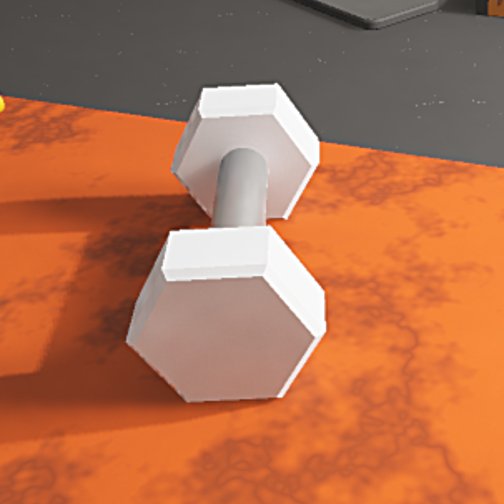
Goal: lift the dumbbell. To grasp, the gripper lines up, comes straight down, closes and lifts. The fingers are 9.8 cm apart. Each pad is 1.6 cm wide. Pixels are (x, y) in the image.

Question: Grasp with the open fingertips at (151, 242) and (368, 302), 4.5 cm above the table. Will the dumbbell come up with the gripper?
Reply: No
